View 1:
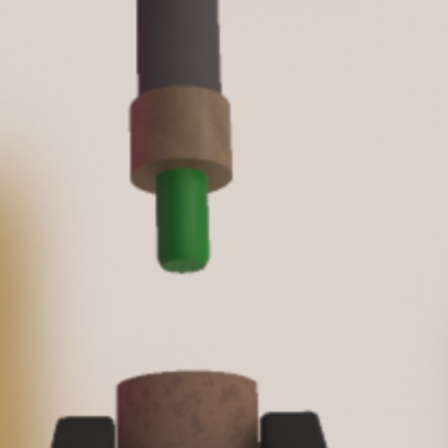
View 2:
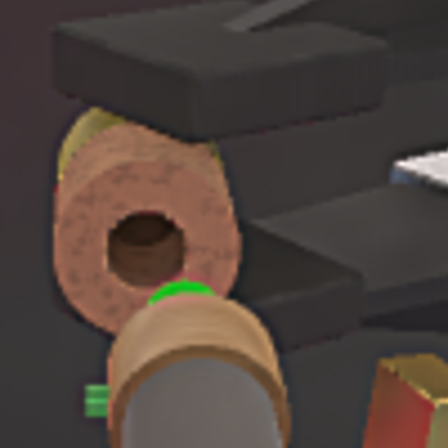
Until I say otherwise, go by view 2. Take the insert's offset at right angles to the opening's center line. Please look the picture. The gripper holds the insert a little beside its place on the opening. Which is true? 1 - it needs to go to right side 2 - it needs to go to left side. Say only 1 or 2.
2

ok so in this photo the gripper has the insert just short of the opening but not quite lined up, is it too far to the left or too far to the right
too far to the right
